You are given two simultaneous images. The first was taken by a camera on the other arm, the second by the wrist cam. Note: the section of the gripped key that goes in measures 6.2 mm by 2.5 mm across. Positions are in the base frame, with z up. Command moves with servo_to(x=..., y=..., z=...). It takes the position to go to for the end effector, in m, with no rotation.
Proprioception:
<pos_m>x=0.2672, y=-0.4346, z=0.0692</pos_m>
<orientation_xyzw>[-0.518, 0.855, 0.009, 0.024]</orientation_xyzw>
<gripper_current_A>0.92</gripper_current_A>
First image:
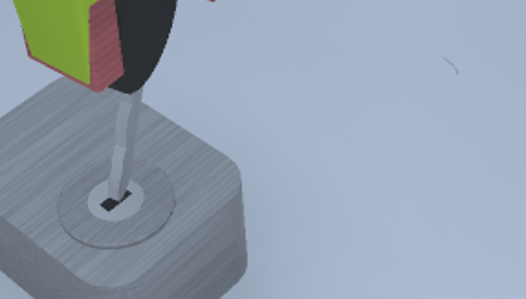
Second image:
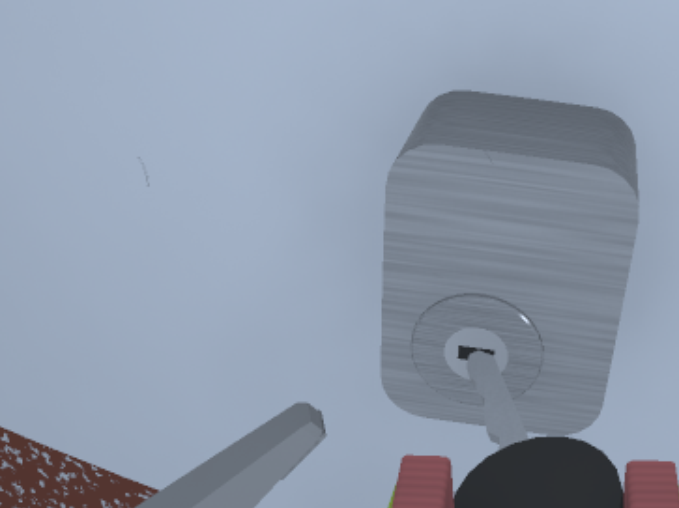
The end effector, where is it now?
x=0.2672, y=-0.4346, z=0.0692
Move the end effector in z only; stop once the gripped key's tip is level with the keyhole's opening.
servo_to(x=0.2672, y=-0.4346, z=0.0686)
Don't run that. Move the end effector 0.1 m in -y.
servo_to(x=0.2672, y=-0.5346, z=0.0692)
